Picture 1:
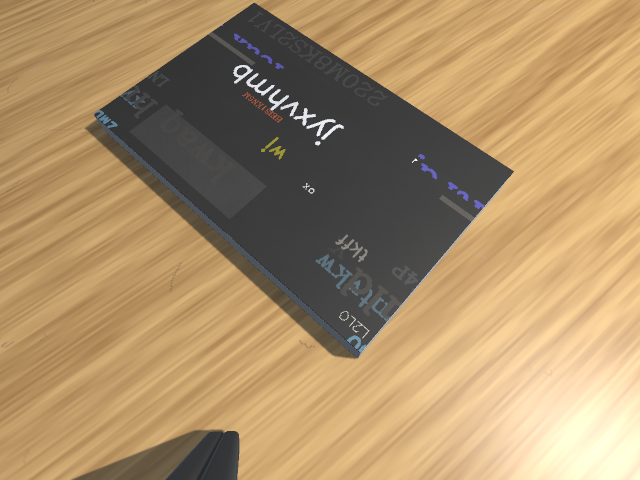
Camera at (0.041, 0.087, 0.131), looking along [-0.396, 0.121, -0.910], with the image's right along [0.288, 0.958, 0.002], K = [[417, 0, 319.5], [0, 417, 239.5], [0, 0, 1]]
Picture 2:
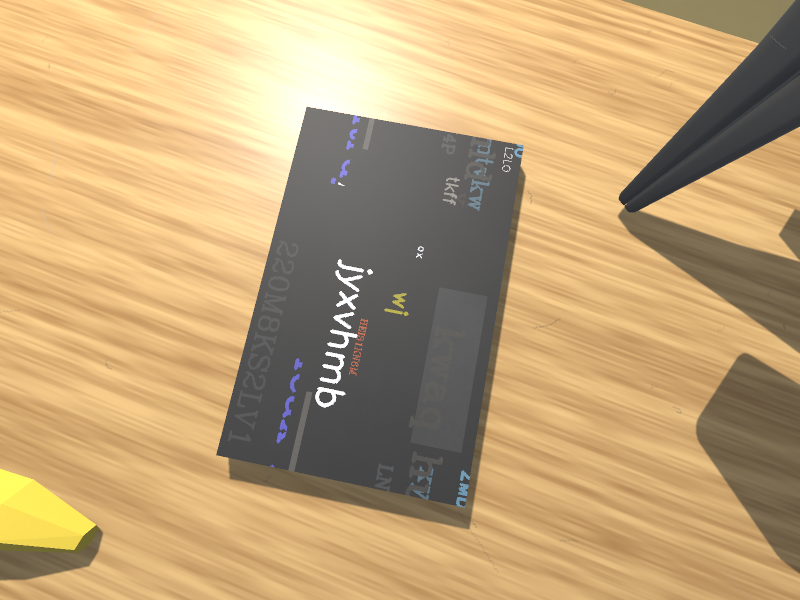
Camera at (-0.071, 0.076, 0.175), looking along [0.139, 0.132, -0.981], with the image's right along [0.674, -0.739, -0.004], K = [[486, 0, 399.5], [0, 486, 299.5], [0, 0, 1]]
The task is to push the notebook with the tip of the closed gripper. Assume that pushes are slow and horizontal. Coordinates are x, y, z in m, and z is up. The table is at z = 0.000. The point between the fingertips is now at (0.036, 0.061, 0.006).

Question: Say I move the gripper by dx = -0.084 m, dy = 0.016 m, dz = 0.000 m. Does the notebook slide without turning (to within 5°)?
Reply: No.
